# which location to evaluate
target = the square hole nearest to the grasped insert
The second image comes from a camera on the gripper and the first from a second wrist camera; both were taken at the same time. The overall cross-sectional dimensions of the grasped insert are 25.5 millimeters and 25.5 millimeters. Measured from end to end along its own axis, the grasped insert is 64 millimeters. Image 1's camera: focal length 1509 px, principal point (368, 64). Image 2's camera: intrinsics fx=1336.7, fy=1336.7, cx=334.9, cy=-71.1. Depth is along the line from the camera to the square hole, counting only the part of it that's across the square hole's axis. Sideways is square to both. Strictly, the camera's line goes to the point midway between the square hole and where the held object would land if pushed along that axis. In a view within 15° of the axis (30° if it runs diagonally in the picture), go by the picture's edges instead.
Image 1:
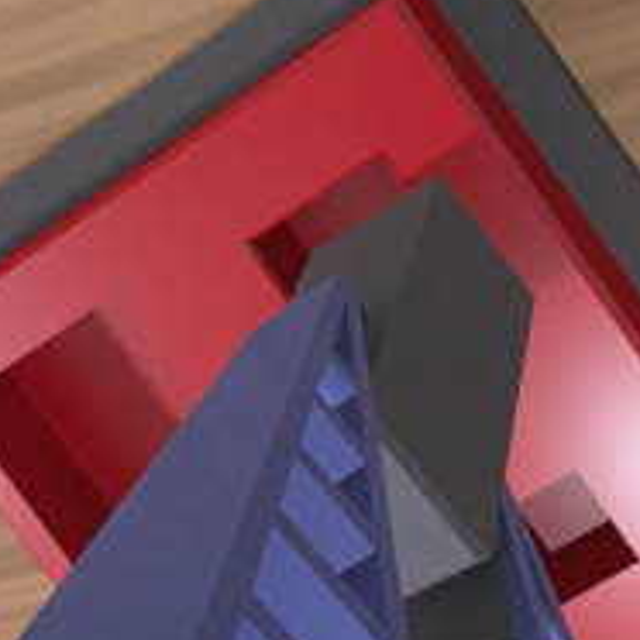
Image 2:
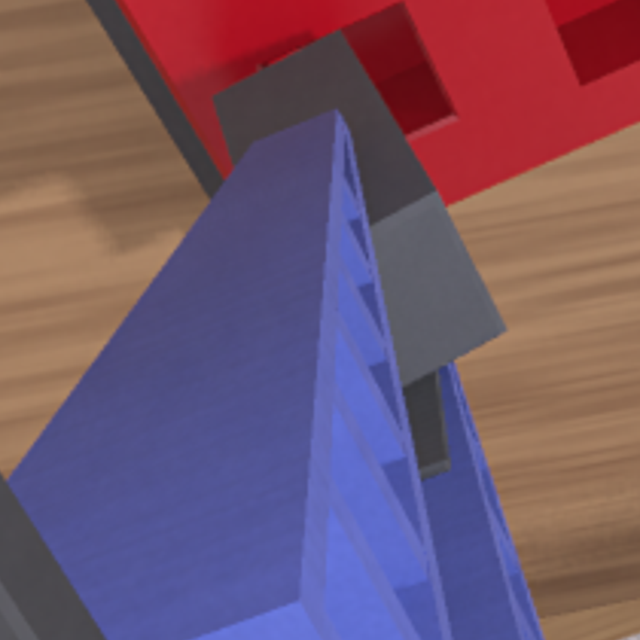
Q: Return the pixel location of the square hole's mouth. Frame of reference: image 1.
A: (363, 267)
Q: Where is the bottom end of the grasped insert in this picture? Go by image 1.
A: (424, 270)
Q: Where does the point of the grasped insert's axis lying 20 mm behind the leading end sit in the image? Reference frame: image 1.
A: (404, 336)
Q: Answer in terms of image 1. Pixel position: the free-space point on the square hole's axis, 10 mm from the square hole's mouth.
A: (353, 287)
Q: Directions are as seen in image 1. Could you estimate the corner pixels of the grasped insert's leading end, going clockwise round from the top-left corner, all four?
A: (325, 249), (439, 180), (525, 291), (410, 356)
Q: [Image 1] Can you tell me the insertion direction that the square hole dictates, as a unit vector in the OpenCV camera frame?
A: [0.16, -0.19, 0.97]
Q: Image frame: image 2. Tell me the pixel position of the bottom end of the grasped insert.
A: (304, 117)
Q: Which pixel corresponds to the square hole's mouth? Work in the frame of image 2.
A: (360, 93)
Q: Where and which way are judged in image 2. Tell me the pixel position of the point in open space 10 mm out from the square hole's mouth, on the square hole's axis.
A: (369, 123)
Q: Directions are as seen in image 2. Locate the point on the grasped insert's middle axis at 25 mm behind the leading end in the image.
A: (333, 179)
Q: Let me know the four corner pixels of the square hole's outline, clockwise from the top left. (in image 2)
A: (261, 67), (400, 5), (454, 117), (322, 176)
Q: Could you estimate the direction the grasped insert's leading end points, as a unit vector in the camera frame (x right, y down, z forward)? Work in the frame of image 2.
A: [-0.21, -0.28, 0.94]
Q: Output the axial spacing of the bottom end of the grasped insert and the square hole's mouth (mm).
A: 6.5
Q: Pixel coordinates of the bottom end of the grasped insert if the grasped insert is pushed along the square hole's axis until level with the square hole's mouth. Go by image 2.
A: (300, 97)
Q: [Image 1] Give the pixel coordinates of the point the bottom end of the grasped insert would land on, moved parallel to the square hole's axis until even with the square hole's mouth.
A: (429, 257)
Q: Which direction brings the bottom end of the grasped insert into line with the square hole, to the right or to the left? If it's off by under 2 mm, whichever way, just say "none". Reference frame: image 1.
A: Left
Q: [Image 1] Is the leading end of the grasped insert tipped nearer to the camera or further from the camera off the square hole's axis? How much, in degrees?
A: 10° nearer
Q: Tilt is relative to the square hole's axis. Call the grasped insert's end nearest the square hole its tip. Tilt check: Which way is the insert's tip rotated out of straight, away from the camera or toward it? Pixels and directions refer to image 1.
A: The tip is rotated 10° toward the camera.
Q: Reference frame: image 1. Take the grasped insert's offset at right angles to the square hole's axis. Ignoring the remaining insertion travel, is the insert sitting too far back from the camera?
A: No.
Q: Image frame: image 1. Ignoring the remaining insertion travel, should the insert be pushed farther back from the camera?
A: Yes.
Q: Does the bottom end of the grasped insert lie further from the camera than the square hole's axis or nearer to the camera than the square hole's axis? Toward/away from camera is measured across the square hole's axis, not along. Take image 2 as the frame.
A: Nearer
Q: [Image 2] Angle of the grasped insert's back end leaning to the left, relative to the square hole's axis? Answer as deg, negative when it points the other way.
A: -6
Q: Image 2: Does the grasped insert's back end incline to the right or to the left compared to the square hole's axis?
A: Right
